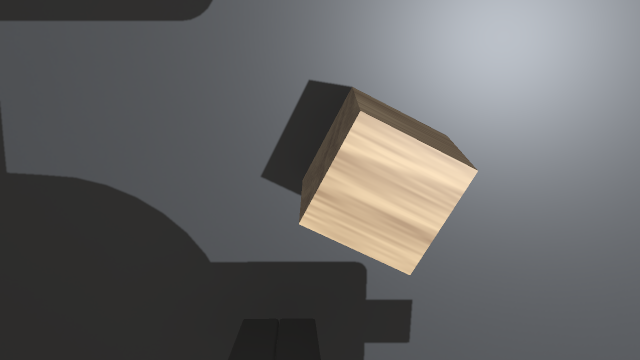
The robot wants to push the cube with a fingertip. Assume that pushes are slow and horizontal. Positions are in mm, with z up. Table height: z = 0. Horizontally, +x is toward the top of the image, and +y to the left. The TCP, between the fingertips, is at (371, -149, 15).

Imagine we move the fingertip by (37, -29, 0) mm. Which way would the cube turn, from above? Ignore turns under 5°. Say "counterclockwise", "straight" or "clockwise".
counterclockwise
